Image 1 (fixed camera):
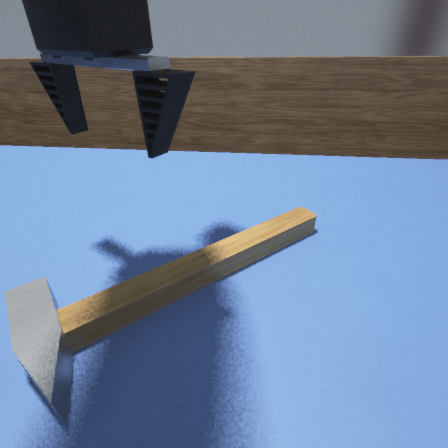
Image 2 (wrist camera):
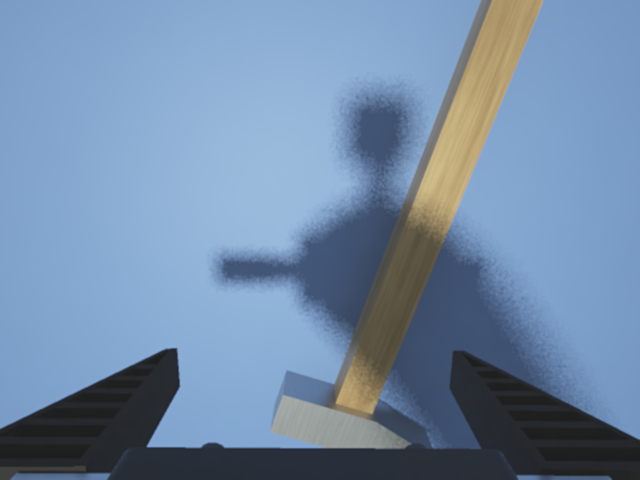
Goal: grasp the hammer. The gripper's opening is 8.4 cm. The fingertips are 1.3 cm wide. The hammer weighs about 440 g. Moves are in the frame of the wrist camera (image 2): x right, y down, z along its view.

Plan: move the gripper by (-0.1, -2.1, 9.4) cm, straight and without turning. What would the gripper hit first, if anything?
The hammer

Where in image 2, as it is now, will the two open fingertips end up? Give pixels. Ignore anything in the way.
(240, 272) and (391, 274)

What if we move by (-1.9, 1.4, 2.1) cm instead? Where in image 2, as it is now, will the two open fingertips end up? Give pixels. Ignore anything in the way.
(147, 387) and (378, 389)

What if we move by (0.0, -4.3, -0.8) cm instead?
(168, 226) and (460, 229)

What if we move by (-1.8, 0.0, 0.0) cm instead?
(118, 367) and (391, 369)
